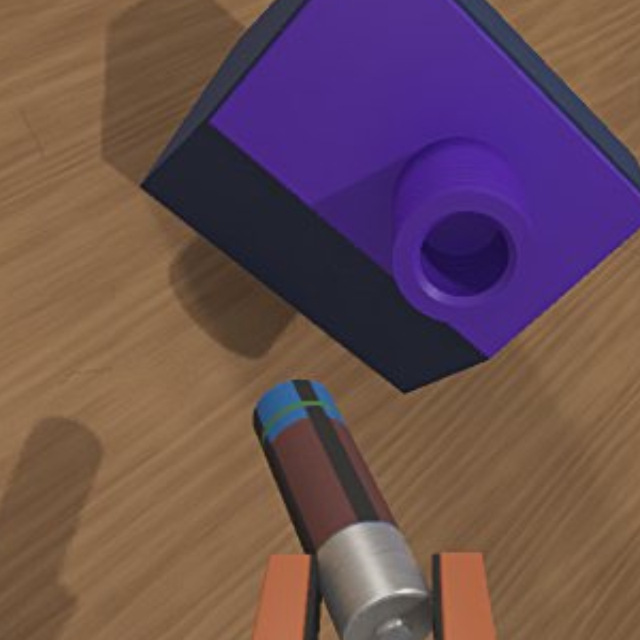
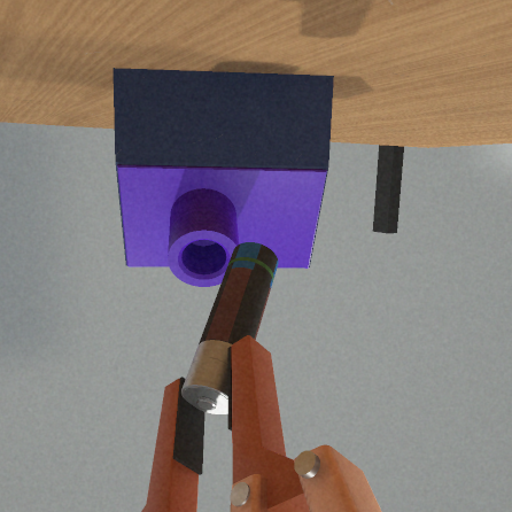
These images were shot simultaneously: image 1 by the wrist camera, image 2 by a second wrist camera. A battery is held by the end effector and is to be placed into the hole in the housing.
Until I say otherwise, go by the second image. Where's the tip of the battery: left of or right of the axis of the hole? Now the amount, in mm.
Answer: right, 17.5 mm
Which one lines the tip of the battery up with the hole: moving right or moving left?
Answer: left
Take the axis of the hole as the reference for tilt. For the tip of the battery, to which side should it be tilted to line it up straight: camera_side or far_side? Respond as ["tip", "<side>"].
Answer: ["tip", "far_side"]
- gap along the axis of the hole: 35.0 mm
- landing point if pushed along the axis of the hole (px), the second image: (247, 195)
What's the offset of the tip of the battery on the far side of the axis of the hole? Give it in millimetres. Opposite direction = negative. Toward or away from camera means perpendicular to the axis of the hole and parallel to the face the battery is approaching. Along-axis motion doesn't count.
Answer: -27.8
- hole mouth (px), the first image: (464, 260)
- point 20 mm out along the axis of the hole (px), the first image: (470, 310)
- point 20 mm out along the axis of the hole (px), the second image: (204, 295)
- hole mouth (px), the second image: (204, 259)
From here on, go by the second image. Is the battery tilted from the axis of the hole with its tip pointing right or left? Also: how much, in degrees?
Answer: right, 19 degrees
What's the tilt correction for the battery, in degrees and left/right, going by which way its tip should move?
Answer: 19° left
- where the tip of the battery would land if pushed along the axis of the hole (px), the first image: (307, 312)
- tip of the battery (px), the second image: (255, 257)
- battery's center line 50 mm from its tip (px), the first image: (391, 629)
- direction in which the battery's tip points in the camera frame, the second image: [0.27, -0.77, 0.58]
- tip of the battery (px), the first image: (292, 412)
